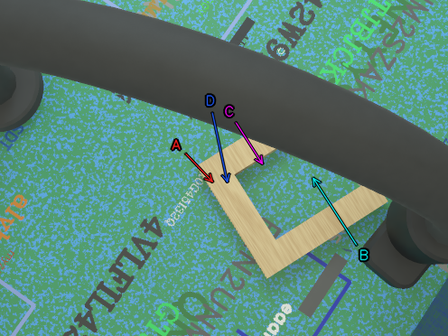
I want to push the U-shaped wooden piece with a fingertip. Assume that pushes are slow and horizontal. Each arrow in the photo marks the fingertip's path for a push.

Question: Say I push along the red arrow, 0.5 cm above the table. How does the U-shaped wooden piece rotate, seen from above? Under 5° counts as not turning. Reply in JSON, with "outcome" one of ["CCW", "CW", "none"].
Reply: {"outcome": "CCW"}
